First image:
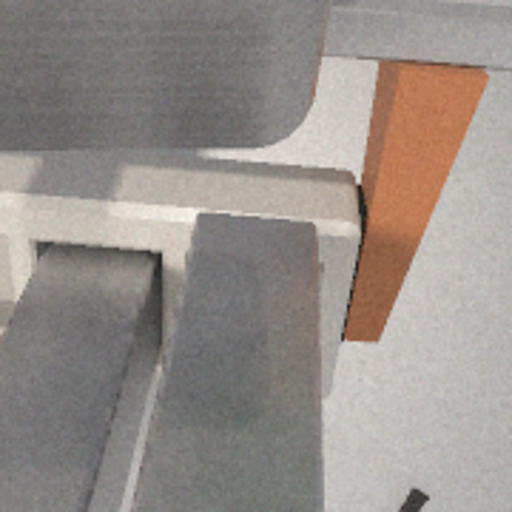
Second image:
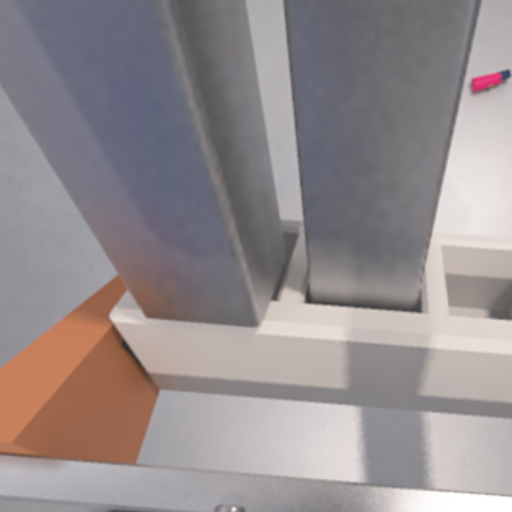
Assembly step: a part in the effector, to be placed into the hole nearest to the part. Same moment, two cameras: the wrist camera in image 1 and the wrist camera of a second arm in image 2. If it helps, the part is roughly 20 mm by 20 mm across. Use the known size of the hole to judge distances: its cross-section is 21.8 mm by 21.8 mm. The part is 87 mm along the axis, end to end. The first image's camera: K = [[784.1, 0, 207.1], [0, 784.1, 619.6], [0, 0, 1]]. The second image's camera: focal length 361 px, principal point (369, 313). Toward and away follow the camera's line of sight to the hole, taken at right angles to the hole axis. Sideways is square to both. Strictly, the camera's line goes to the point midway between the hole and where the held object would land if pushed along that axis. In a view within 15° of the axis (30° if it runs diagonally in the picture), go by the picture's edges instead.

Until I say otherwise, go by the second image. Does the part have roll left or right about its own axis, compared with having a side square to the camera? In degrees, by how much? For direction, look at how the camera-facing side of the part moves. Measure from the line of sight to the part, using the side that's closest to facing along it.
left, 31°
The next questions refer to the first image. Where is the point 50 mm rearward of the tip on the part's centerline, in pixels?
(233, 456)
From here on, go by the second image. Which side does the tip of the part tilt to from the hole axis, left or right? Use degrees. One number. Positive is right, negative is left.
1
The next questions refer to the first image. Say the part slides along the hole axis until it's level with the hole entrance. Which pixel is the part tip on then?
(251, 276)
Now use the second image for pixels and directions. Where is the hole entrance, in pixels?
(234, 255)
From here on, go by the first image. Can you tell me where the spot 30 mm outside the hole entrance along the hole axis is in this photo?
(238, 422)
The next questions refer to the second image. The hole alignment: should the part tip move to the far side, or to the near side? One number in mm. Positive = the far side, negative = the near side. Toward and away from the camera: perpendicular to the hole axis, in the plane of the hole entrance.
8
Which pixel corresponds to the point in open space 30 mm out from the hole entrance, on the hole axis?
(188, 85)
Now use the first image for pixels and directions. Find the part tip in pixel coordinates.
(250, 277)
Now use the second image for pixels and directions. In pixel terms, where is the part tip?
(221, 282)
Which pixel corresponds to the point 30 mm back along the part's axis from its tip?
(158, 102)
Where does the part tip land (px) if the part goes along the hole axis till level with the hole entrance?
(222, 284)
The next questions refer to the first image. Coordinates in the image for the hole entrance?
(248, 322)
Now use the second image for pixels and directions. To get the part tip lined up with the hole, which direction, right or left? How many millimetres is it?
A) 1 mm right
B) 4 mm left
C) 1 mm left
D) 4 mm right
D
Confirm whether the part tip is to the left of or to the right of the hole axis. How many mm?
left, 4 mm
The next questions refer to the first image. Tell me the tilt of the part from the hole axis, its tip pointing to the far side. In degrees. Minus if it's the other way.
1
